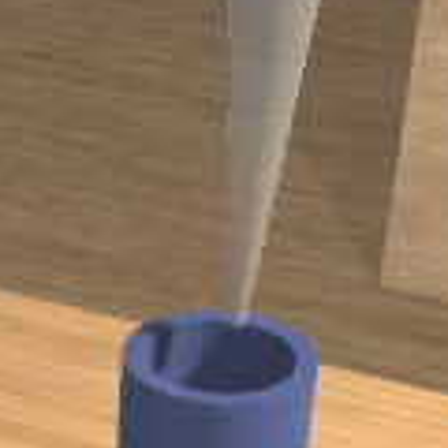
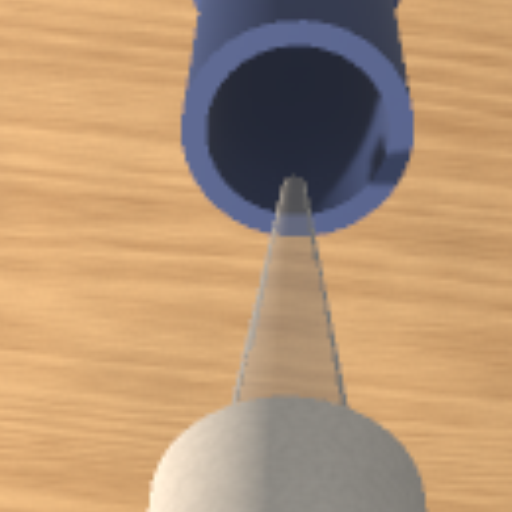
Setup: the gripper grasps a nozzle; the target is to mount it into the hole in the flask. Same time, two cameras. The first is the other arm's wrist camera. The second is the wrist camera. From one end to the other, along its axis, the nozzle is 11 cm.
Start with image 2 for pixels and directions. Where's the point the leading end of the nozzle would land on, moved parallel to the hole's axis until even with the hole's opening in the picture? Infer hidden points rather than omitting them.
[294, 177]

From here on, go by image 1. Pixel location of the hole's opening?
[219, 355]

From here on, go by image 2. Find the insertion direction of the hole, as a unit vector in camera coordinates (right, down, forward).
[0.01, -0.49, 0.87]

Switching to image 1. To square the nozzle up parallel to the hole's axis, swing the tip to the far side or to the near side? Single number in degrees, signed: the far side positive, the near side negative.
+3

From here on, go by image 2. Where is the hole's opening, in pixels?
[297, 132]

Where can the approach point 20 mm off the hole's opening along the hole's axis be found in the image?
[298, 217]

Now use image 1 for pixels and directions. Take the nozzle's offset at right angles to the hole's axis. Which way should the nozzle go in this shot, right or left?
It should go left.

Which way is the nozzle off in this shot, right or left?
It's off to the right.

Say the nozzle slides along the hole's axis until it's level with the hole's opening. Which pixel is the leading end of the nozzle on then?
[233, 337]

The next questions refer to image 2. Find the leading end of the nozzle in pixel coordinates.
[294, 186]

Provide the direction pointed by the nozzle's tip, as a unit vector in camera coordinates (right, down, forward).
[0.02, -0.54, 0.84]

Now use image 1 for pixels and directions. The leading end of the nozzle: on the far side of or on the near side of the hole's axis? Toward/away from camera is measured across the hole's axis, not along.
Far side

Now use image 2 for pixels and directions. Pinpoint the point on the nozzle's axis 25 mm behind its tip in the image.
[291, 317]

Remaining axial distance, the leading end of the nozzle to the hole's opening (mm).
2.1 mm

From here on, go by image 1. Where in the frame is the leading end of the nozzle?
[234, 323]

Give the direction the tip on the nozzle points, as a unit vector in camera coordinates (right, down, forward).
[-0.03, 0.84, 0.55]

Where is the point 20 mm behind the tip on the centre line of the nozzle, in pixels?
[253, 168]

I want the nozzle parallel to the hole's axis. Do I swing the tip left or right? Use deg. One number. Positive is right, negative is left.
+1

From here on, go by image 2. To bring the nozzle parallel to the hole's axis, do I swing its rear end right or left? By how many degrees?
1° right
